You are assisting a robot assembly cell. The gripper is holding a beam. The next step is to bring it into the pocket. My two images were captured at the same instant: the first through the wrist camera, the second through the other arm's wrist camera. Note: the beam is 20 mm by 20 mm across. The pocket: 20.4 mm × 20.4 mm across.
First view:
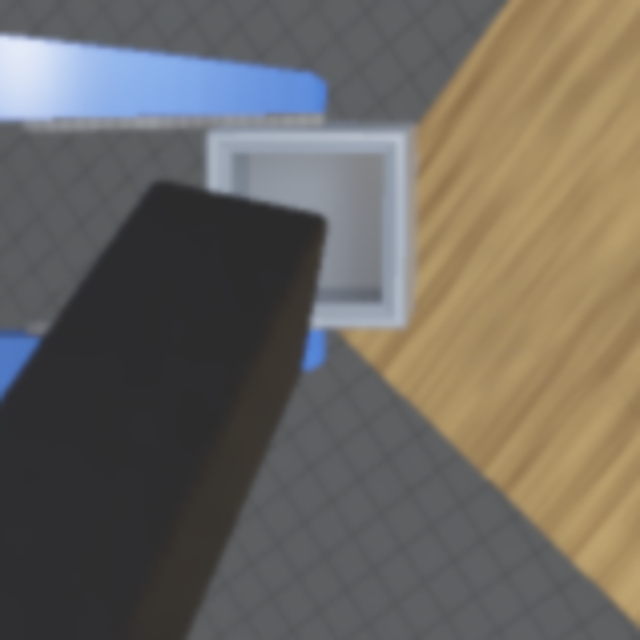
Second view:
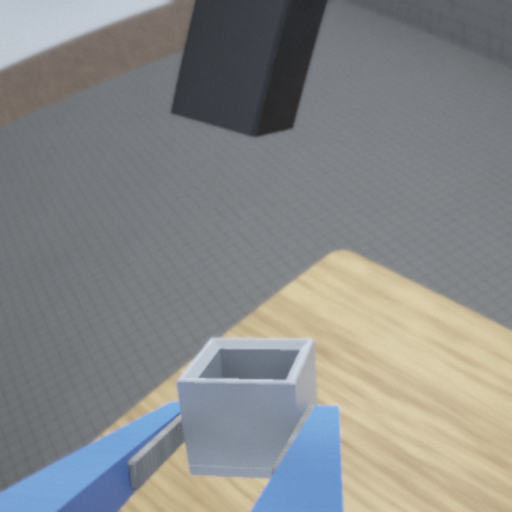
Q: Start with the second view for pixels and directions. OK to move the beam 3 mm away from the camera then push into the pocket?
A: Not yet. Swing the beam's tail end 14.1° left and 9.1° away from the camera, pivoting on its tip. Turn it 11.6° counterclockwise, as seen from its tail end. Then make that move, and push it straight in.
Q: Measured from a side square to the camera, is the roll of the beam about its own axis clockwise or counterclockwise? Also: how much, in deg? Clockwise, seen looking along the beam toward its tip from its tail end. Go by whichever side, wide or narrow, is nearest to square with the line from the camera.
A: Clockwise, 25.8°
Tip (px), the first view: (226, 279)
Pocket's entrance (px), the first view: (305, 230)
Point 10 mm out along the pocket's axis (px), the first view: (297, 237)
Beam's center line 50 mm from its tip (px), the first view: (106, 497)
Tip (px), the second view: (233, 120)
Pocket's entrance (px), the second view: (248, 358)
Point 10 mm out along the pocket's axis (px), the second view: (245, 316)
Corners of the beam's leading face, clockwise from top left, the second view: (167, 112), (215, 105), (295, 128), (254, 137)
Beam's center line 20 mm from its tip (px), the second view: (256, 26)
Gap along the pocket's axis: 54 mm
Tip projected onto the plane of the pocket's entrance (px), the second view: (247, 362)
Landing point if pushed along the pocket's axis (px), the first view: (285, 233)
